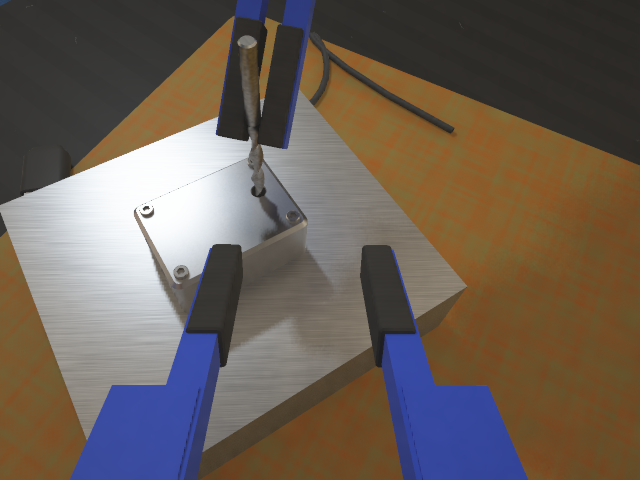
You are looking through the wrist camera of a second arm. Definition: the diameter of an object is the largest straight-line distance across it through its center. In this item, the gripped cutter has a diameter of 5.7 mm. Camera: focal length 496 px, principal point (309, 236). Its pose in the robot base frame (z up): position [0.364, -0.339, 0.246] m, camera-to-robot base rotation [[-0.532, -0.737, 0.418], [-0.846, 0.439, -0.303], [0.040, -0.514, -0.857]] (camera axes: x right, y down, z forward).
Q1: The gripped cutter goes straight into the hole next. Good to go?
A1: Yes. It's lined up and straight, so guide it straight in.

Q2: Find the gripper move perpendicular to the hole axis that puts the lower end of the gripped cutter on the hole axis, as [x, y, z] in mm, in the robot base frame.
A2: [0.1, 0.0, 0.0]

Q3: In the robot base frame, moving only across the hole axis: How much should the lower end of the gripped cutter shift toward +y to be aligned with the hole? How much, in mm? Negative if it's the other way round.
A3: 0

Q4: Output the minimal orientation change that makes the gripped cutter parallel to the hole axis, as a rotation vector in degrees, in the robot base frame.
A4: [0, 0, 0]

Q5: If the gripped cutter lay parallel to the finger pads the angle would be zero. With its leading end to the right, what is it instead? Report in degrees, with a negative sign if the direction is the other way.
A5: 1

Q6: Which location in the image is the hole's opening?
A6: (258, 190)

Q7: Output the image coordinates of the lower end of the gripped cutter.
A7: (258, 190)

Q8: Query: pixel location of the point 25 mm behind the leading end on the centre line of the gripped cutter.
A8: (255, 151)

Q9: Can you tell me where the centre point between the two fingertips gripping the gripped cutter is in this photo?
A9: (252, 142)

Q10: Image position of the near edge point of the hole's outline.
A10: (259, 196)

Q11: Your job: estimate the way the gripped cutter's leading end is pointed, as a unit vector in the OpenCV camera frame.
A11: [-0.04, 0.52, 0.86]

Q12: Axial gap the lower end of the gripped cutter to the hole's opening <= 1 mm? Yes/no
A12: yes

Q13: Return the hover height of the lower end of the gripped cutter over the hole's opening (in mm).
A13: 0

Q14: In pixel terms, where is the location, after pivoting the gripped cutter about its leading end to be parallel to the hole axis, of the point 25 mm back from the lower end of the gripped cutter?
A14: (255, 151)

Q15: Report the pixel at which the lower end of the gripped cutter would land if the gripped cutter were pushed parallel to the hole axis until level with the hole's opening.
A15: (258, 191)

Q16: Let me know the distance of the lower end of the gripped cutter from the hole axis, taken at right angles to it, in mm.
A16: 0
